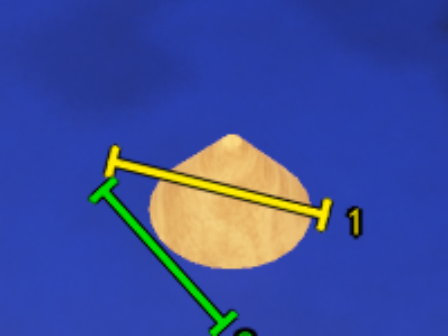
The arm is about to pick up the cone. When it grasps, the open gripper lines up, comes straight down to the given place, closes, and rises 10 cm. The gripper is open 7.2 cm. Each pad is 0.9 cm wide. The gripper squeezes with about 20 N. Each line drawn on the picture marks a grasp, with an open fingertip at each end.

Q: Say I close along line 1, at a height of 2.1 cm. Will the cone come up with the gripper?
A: No.
